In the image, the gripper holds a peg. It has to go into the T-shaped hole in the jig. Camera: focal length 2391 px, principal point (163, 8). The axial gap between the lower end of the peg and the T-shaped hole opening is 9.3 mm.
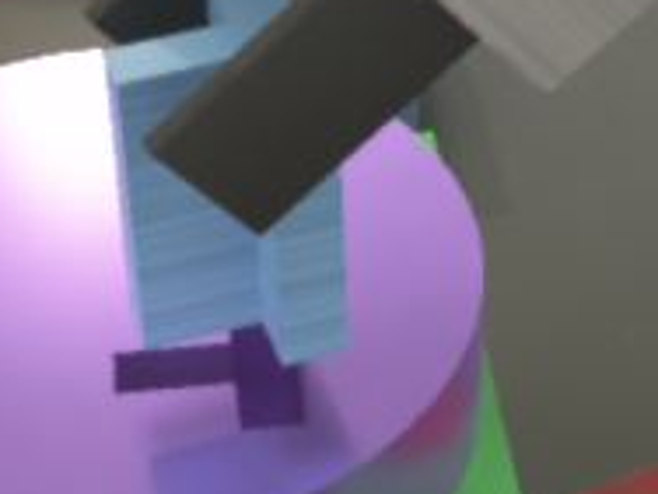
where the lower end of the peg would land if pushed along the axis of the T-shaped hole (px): (232, 362)
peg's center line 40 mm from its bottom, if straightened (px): (209, 67)
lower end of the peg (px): (228, 311)
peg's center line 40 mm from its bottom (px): (209, 67)
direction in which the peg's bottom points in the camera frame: [0.07, 0.82, 0.57]
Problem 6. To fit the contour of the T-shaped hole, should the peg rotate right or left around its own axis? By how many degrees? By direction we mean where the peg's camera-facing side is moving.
left, 13°
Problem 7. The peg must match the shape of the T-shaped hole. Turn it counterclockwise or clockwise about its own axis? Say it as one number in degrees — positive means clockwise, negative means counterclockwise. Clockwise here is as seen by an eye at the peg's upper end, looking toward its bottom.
13
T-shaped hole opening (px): (209, 364)
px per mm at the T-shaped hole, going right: 7.4
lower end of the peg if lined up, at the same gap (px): (204, 313)
